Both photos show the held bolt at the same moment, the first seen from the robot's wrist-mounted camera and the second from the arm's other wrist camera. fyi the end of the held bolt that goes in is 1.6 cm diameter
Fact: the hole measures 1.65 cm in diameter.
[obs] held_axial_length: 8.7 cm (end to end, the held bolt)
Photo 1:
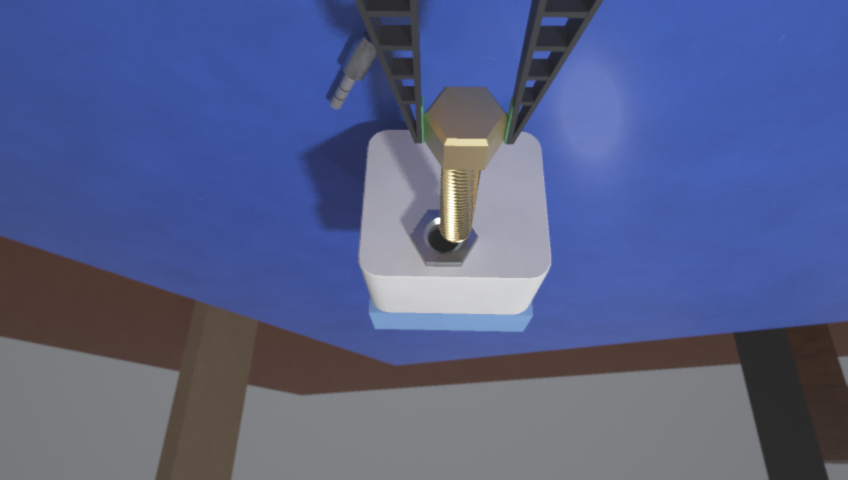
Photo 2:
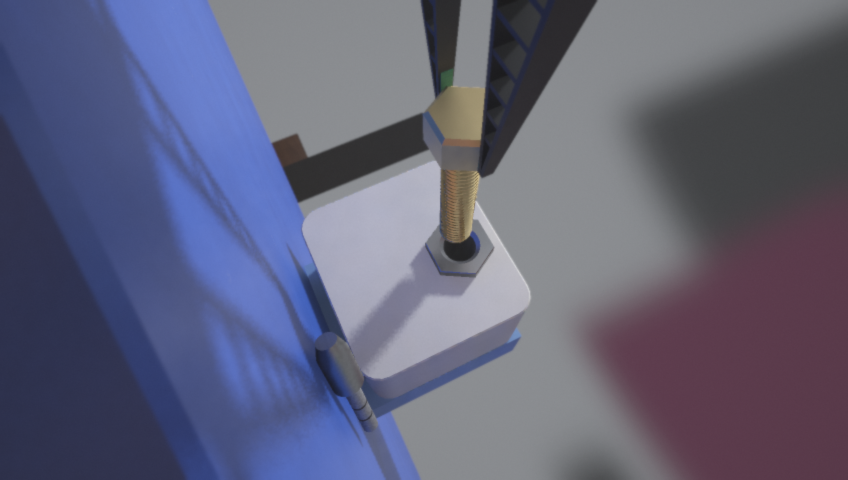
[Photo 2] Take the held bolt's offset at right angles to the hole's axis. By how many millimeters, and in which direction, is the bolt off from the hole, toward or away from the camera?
4.6 mm away from the camera
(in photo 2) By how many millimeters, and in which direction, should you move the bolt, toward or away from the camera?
4.6 mm toward the camera
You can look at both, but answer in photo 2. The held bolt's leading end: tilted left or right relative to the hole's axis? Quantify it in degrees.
0 degrees
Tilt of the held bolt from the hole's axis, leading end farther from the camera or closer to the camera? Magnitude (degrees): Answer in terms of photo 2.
0 degrees
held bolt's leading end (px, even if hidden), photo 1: x=455, y=228
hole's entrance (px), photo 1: x=443, y=235
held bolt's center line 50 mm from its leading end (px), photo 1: x=460, y=172
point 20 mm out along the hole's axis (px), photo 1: x=444, y=216
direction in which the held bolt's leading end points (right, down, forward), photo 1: [0.02, 0.43, 0.90]
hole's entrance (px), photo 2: x=459, y=244
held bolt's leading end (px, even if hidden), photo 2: x=455, y=229
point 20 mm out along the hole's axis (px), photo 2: x=461, y=226
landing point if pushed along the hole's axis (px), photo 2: x=454, y=235
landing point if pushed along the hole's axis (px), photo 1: x=454, y=235
